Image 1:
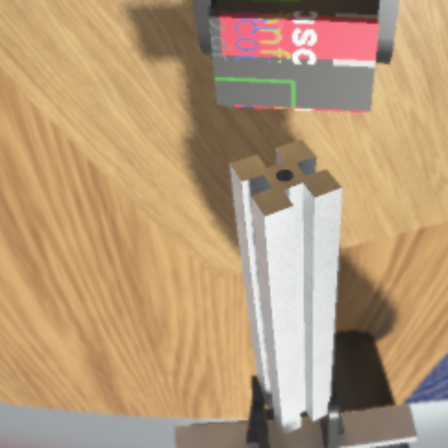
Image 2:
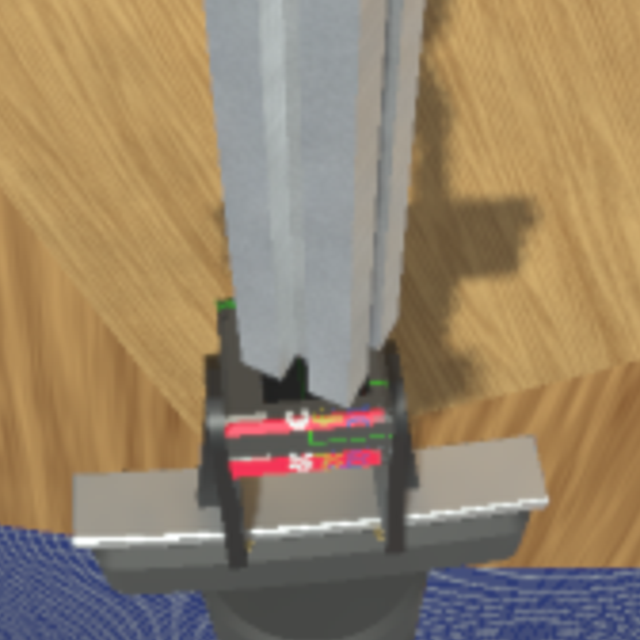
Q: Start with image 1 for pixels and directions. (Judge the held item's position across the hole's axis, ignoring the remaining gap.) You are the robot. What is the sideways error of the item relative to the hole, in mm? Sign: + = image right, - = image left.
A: -2 mm

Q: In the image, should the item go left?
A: No

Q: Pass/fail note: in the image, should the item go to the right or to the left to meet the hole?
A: To the right

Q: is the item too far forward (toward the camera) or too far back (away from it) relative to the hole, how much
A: too far forward, 10 mm
